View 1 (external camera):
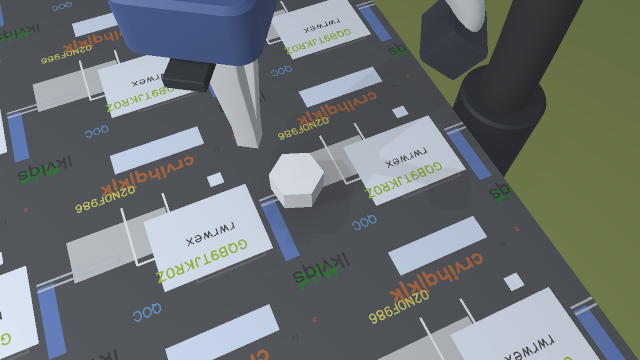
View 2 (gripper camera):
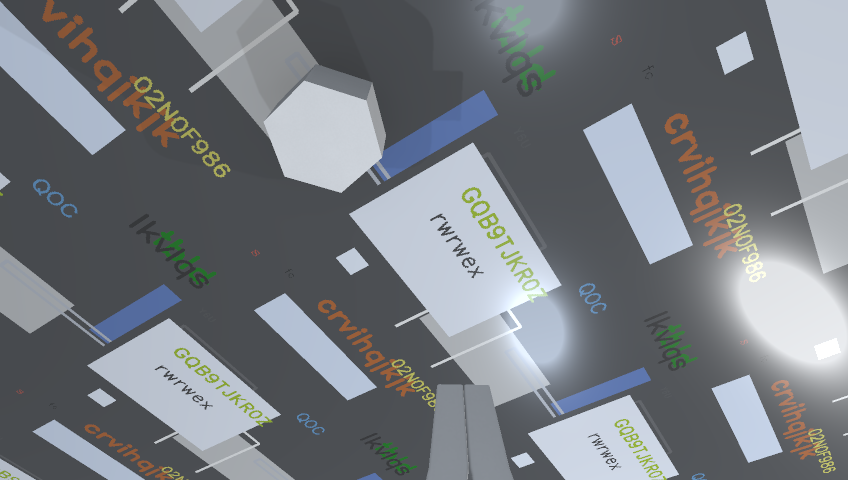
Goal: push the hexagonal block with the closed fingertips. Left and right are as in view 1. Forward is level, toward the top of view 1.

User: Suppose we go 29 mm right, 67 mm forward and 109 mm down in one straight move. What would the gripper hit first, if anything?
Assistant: Nothing
